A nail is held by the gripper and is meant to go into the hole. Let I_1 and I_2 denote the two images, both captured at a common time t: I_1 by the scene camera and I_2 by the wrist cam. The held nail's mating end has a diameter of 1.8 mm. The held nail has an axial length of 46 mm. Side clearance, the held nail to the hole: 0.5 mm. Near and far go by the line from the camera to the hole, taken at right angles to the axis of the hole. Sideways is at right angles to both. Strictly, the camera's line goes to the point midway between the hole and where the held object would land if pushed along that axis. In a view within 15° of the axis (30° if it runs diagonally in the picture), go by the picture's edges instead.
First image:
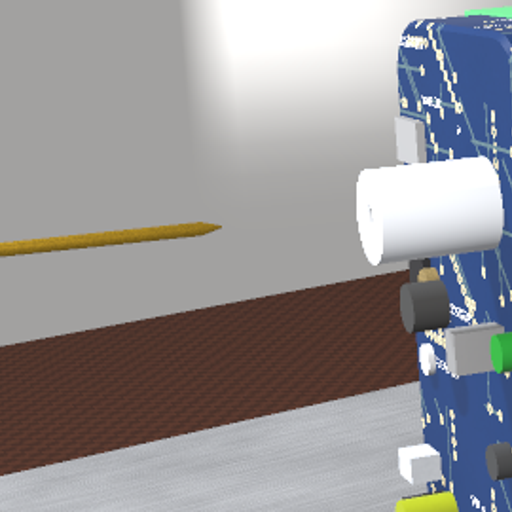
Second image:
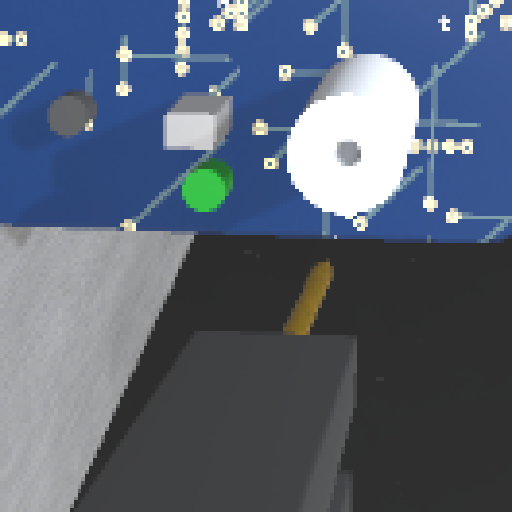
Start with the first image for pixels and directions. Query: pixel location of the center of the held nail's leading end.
x=222, y=226

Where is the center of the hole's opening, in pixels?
x=369, y=217

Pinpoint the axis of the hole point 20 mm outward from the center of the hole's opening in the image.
x=221, y=235

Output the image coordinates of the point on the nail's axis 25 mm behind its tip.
x=22, y=247

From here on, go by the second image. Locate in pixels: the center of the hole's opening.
x=346, y=154

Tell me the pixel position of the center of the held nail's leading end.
x=327, y=261

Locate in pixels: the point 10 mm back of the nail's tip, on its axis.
x=306, y=308

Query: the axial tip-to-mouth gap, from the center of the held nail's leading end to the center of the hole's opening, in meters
0.0203 m

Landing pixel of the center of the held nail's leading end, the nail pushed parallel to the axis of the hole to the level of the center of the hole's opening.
x=360, y=174

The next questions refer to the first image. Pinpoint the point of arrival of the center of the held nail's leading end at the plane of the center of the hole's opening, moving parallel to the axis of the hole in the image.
x=373, y=208

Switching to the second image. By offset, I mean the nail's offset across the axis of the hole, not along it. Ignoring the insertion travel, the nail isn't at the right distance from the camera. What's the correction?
Bring it closer to the camera.

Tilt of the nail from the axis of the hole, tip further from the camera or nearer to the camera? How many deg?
further, 5°

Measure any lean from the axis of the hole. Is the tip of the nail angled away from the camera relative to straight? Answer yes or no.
yes

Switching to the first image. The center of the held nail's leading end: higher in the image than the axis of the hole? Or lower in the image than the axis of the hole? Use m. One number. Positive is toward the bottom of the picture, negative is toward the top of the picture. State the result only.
-0.0012

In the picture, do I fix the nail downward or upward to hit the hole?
Fix it downward in the picture.
